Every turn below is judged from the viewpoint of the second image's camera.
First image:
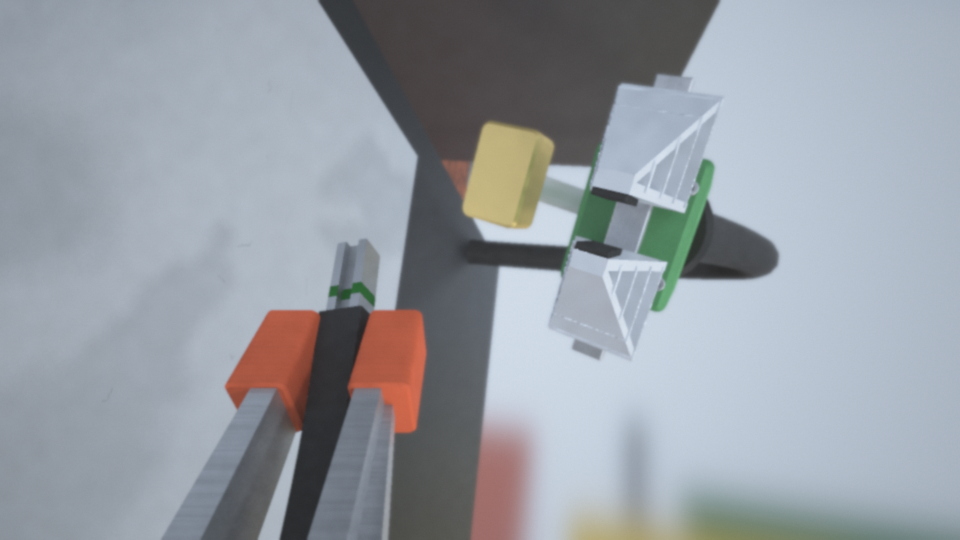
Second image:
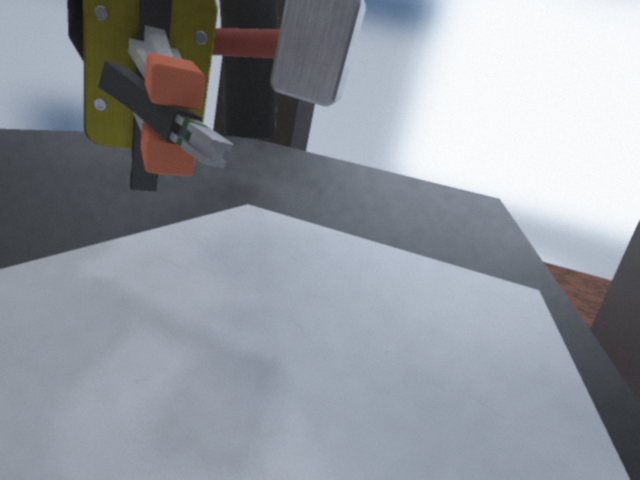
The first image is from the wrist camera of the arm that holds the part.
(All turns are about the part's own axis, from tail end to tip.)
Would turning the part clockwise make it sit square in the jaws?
No
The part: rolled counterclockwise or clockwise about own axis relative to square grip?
Clockwise
